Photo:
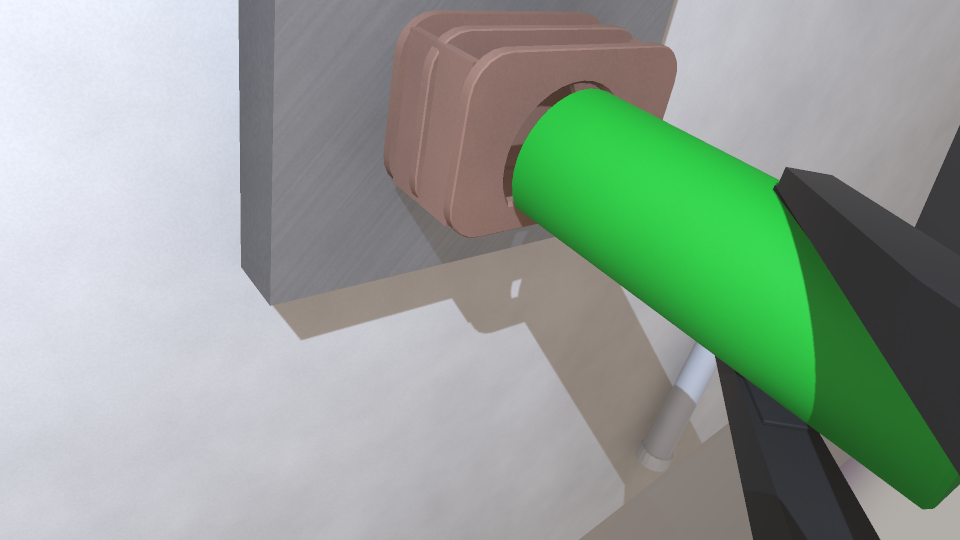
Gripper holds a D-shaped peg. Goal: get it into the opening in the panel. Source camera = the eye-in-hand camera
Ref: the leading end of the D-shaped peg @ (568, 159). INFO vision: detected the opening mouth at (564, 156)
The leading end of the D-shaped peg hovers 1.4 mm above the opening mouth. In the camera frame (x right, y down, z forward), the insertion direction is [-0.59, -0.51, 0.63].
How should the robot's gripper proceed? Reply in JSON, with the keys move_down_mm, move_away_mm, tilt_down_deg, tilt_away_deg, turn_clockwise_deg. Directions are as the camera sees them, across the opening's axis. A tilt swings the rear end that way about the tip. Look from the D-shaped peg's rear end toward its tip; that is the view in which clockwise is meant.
{"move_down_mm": -0.1, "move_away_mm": 0.0, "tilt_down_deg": 0, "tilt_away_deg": 0, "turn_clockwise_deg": 0}
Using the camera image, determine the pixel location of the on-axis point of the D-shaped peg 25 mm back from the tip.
(632, 199)
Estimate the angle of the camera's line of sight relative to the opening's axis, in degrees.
51
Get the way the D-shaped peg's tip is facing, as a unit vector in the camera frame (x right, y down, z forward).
[-0.59, -0.52, 0.62]
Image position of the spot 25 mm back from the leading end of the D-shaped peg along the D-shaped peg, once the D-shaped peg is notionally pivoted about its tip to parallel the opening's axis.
(632, 199)
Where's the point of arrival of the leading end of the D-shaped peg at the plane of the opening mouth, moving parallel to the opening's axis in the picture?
(564, 157)
